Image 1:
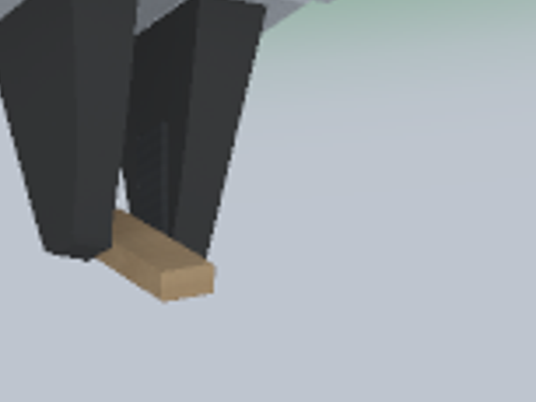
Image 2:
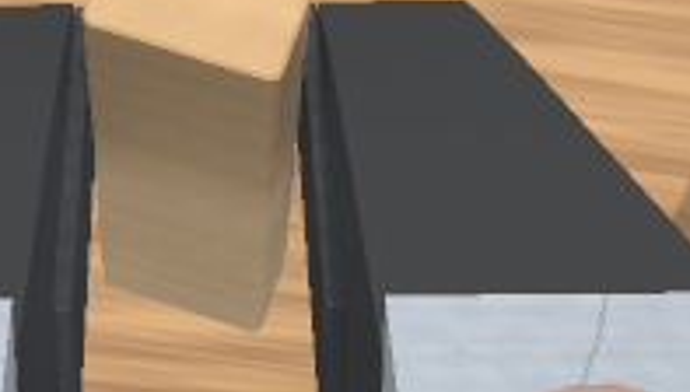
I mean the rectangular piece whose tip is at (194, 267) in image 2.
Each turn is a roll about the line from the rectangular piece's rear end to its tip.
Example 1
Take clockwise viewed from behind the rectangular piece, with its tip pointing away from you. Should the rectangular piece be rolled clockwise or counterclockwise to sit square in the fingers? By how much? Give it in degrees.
counterclockwise, 19 degrees
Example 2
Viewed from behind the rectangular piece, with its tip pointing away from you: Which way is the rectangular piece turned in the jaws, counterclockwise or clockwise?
clockwise
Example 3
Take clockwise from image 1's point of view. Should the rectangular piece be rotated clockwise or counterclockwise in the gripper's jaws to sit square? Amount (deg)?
clockwise, 19 degrees
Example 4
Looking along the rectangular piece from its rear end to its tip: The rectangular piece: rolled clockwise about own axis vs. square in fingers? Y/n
yes
